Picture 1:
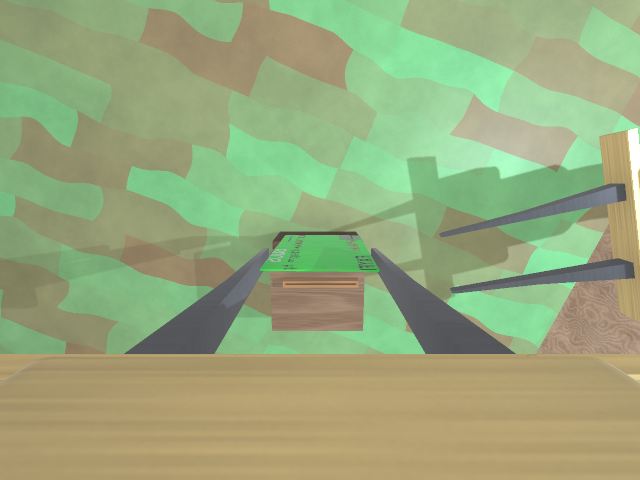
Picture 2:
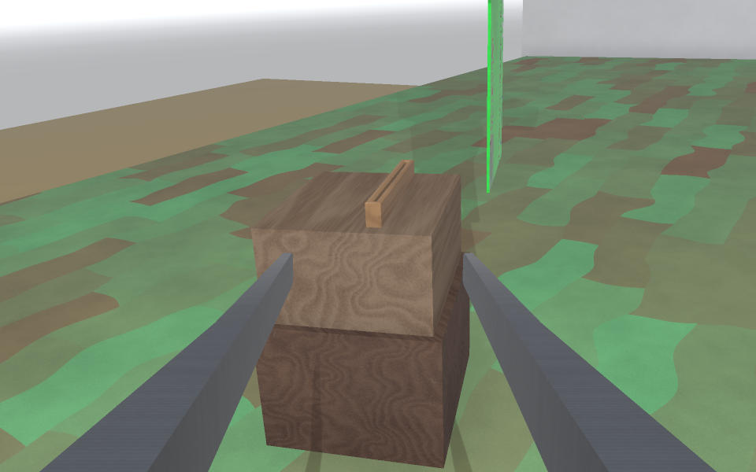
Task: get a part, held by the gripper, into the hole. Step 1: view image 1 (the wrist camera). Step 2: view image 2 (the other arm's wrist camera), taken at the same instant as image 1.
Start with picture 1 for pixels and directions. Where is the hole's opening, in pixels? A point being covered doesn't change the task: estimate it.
(320,284)
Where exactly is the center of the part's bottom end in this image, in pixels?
(322,235)
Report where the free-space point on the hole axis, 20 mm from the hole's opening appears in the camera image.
(320,294)
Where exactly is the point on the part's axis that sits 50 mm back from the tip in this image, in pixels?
(320,251)
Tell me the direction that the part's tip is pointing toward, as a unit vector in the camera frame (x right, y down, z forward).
[0.02, -0.20, 0.98]
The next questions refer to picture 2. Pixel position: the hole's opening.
(391,178)
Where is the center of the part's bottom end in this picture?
(494,172)
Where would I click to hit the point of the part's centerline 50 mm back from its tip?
(496,29)
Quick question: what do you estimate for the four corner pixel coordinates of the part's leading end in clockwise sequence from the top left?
(498,156), (501,156), (489,192), (486,192)
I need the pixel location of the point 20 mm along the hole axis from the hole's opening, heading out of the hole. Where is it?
(389,126)
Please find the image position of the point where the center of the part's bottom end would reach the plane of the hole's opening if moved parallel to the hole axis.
(494,182)
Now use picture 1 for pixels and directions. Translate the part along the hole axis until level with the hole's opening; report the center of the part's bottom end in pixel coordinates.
(322,234)
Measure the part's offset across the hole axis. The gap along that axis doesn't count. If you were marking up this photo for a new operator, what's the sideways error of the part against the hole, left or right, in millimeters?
Right, 1.3 mm
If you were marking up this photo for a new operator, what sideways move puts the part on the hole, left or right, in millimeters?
Left, 1.3 mm
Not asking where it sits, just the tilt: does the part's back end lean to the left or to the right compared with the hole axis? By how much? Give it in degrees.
left, 1°
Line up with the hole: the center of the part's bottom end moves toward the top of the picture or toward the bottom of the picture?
down
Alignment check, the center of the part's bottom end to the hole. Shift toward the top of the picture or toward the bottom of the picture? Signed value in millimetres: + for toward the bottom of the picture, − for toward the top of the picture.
38.9
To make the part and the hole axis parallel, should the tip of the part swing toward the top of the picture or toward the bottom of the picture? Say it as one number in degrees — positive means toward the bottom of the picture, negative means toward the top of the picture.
0
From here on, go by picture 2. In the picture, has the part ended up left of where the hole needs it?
No
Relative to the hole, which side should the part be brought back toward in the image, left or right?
Left
